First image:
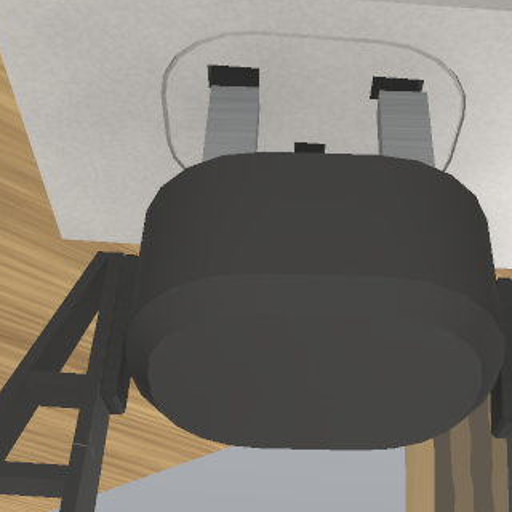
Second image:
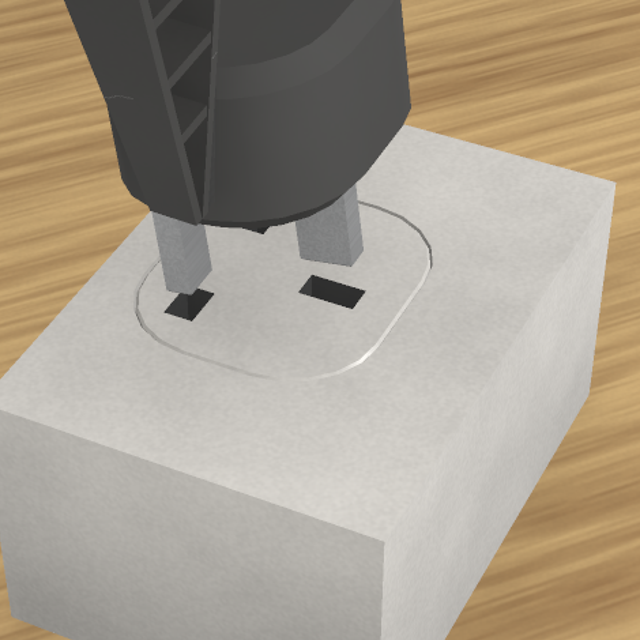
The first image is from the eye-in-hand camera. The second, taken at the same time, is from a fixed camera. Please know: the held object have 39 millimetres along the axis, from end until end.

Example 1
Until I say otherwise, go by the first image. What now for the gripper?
Swing the held object's rear end 8 degrees to the far side, pivoting on its leading end. Move the held object 1 mm left. Then guide it straight in.
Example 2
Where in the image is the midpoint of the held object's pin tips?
[316, 150]
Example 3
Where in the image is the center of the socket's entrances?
[311, 128]
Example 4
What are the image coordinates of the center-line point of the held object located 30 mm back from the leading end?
[315, 324]
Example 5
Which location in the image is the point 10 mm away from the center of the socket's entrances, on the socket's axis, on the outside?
[308, 185]
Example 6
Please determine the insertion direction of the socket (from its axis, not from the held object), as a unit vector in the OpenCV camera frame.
[0.04, -0.85, 0.52]
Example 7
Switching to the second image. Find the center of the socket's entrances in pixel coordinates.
[284, 277]
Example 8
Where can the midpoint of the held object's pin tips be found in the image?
[284, 250]
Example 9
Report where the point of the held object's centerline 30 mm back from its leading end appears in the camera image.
[256, 59]
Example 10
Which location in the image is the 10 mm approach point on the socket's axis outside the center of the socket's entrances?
[284, 220]
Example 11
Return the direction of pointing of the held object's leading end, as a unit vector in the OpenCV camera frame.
[0.12, 0.76, 0.64]
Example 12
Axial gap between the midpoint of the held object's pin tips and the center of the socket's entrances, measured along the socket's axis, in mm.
4 mm
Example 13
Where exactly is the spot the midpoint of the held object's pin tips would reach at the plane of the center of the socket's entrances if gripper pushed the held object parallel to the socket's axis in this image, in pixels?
[284, 273]
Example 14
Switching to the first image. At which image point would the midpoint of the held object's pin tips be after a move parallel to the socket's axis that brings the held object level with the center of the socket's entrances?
[317, 127]
